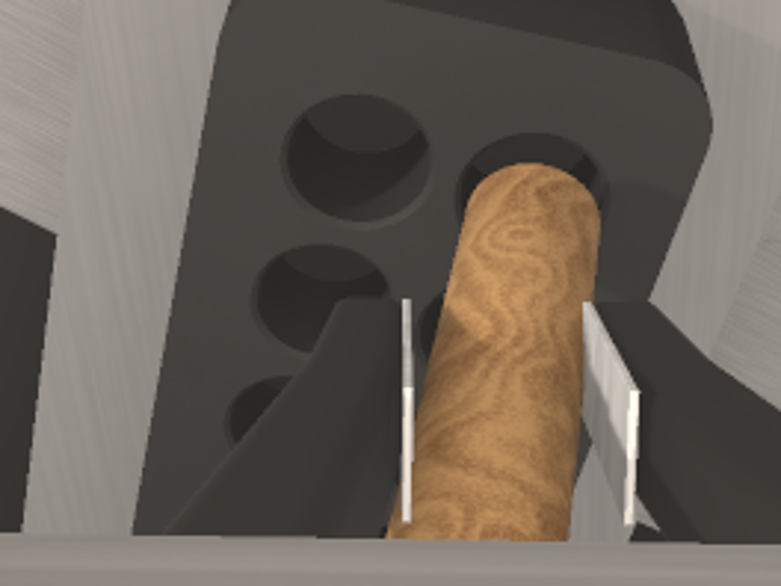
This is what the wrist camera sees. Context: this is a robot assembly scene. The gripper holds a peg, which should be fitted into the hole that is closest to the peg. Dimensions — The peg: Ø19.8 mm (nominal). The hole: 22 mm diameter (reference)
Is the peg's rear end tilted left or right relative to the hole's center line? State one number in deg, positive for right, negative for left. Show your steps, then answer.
Tip at [533, 214]
50 mm back along its center line: [496, 434]
If it were straight, that would be at [552, 436]
The difference has a component of 56.0 px left
At about 8.34 px/mm, that's 56.0 / 8.34 = 6.7 mm
Its rear end leans asin(6.7 / 50) = 8° that way, so its tip points right
So: -8

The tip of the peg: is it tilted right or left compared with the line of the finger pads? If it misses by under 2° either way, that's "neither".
right
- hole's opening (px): [531, 200]
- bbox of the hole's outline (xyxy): [460, 138, 603, 260]
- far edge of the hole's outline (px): [536, 260]
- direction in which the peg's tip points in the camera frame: [0.18, -0.54, 0.82]
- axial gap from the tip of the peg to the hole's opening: 6.7 mm
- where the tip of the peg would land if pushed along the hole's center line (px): [531, 191]
